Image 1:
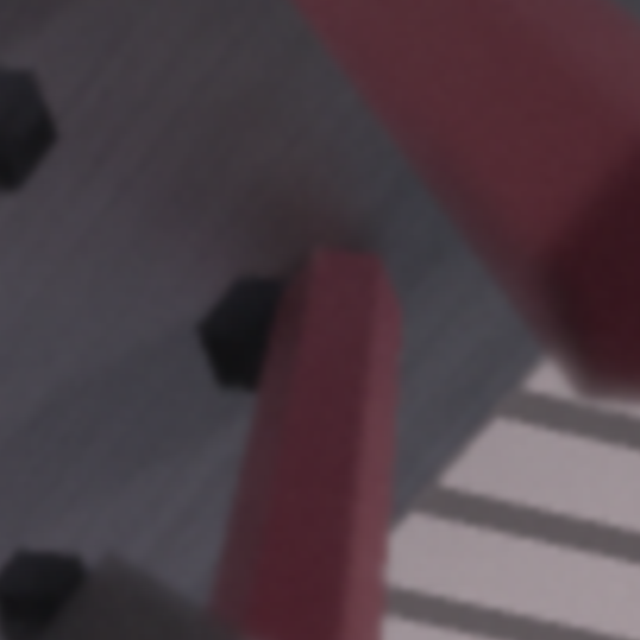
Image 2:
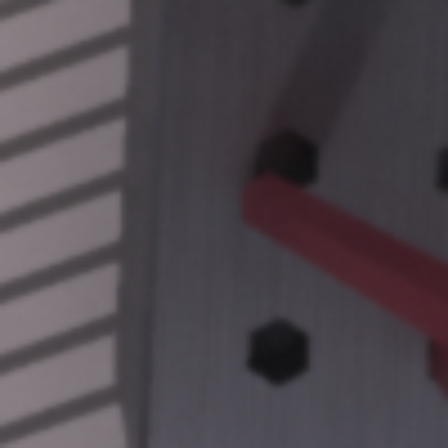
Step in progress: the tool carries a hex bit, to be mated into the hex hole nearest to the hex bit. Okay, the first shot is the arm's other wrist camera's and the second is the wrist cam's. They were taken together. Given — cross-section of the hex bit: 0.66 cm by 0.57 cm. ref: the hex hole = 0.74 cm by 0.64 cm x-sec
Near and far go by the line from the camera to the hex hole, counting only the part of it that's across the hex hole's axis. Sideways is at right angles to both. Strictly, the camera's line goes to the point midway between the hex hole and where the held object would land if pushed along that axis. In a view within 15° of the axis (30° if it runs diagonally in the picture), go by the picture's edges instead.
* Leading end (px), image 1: (341, 302)
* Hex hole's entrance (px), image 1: (261, 335)
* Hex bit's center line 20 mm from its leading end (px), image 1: (325, 414)
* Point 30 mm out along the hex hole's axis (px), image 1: (355, 559)
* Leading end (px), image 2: (266, 203)
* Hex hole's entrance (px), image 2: (287, 162)
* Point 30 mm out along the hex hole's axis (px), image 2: (345, 250)
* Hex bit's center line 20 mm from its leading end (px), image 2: (342, 245)
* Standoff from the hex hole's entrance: 1 mm
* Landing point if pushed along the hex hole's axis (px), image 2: (265, 201)
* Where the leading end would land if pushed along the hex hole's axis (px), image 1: (339, 298)
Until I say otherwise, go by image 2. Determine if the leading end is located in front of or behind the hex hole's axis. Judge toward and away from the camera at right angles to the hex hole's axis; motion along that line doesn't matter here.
Behind
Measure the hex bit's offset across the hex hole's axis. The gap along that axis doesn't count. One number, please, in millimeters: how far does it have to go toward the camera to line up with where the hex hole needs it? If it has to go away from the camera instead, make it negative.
+2 mm
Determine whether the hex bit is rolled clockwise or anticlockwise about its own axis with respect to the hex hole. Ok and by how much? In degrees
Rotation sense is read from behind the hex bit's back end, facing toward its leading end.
3° anticlockwise
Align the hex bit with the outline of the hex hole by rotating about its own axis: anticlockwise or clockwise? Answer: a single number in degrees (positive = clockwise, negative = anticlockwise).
+3
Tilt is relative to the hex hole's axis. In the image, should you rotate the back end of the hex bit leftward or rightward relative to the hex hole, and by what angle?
Leftward, 12°
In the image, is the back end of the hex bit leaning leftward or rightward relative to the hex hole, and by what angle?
Rightward, 12°
